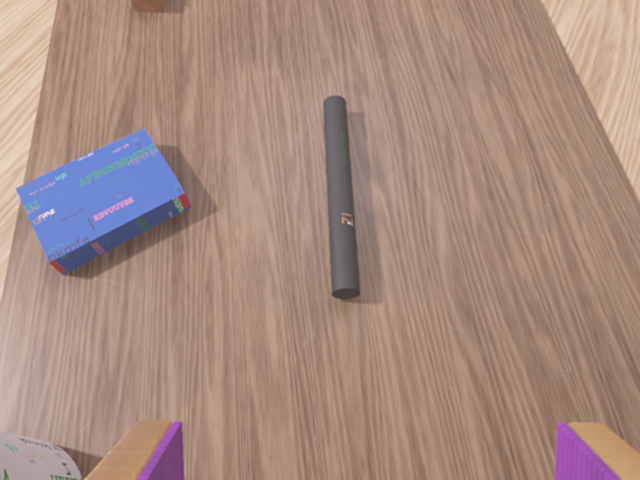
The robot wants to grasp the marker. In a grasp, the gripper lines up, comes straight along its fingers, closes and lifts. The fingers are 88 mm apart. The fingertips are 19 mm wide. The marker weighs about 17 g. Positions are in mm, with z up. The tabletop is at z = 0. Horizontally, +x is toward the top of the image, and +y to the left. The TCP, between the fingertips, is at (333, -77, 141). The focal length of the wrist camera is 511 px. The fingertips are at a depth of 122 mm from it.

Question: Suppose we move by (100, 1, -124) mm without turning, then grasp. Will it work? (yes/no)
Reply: no

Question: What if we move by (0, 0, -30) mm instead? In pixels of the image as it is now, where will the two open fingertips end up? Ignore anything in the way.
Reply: (209, 468) and (513, 470)

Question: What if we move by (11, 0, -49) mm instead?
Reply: (224, 436) and (488, 438)

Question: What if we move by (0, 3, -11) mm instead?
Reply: (181, 462) and (524, 464)

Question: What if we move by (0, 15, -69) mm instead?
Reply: (188, 476) and (434, 478)

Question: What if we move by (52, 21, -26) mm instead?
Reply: (160, 295) and (425, 295)

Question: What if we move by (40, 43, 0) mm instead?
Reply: (48, 303) and (366, 303)
